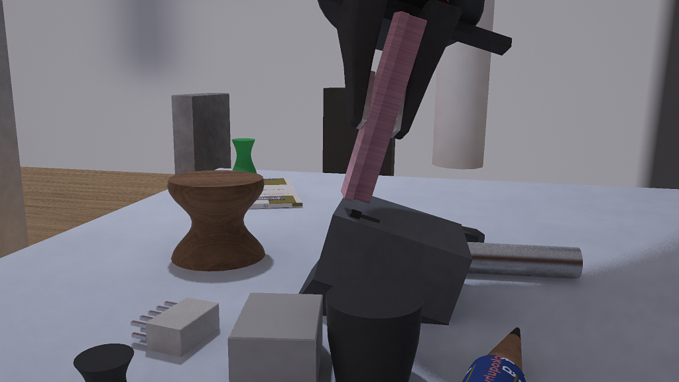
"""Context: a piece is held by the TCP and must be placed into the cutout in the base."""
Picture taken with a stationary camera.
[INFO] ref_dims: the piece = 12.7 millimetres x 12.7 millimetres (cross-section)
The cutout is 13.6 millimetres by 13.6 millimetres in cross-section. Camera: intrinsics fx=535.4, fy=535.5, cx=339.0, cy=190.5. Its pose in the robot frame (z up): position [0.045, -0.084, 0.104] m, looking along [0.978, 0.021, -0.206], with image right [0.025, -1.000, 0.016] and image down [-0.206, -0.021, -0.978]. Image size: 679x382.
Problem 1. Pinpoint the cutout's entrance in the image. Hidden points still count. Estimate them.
[365, 217]
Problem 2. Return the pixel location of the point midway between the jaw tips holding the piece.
[377, 129]
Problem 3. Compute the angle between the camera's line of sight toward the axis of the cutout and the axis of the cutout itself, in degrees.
75
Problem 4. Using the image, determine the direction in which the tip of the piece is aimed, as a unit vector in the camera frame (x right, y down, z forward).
[-0.28, 0.93, 0.23]
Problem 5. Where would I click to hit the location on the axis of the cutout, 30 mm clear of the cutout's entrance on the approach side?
[385, 153]
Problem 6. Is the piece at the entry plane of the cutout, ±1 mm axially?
No
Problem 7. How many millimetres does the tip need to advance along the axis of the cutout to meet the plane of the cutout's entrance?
6.0 mm
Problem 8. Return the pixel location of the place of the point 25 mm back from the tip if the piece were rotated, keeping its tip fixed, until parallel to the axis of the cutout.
[371, 146]
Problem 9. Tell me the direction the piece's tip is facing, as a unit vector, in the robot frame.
[0.03, 0.26, -0.96]
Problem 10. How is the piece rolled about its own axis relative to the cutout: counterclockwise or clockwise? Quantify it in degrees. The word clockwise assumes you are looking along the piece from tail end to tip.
16° counterclockwise
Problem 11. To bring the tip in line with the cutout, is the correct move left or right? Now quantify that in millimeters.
6.6 mm right
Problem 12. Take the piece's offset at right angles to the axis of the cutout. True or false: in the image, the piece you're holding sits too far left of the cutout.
True
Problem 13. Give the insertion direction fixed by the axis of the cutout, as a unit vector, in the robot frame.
[0.03, 0.26, -0.96]
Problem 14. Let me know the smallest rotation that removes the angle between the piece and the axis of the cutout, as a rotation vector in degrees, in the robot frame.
[0, 0, 0]
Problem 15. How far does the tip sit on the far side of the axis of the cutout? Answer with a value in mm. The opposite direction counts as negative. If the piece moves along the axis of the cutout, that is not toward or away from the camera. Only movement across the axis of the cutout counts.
3.4
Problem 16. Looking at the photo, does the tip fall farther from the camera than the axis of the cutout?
Yes
